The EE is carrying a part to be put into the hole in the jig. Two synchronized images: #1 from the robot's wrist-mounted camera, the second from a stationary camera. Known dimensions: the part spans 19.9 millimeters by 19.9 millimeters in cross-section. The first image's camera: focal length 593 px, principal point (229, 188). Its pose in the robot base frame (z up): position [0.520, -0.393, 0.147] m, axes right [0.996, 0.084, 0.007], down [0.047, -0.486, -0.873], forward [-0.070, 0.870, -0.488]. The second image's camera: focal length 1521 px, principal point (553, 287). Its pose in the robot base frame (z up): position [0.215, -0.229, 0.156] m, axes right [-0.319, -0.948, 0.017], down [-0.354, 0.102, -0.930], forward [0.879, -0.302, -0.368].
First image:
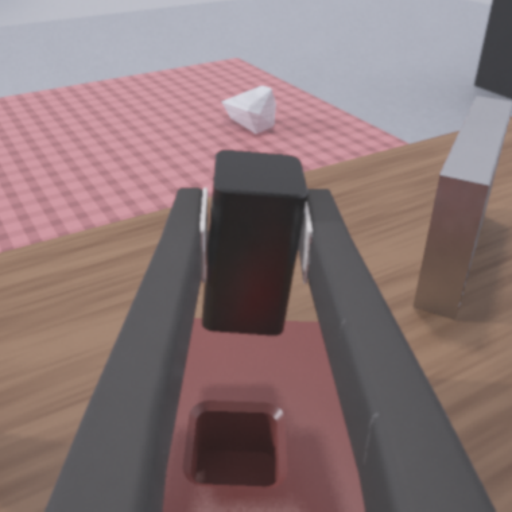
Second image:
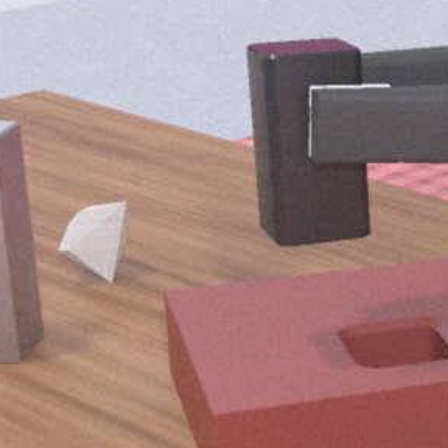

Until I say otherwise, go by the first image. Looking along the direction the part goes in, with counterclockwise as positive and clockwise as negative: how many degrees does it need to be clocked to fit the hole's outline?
-2°
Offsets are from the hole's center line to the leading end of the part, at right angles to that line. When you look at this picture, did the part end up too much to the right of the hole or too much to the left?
right
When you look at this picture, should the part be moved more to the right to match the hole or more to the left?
left
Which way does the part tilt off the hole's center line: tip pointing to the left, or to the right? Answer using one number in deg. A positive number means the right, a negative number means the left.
-5
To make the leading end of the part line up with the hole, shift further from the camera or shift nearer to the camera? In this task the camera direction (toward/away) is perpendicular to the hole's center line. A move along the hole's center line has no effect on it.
nearer
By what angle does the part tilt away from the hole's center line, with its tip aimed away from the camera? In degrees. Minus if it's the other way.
0
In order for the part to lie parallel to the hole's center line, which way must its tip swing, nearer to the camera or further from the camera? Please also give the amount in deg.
0°
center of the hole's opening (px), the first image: (235, 441)
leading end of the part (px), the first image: (242, 307)
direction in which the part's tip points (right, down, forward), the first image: [-0.09, 0.87, 0.49]
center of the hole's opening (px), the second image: (400, 341)
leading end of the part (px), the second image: (314, 231)
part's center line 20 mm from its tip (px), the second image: (308, 137)
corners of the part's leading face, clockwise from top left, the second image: (260, 226), (346, 215), (371, 236), (280, 247)
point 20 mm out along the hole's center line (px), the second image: (398, 255)
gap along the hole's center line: 27.3 mm
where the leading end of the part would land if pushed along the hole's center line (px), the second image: (320, 350)
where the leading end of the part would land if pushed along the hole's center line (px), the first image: (240, 385)
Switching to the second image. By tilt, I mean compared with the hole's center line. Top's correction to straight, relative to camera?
5° toward the camera.
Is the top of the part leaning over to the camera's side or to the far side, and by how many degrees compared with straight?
To the far side, 5 degrees.
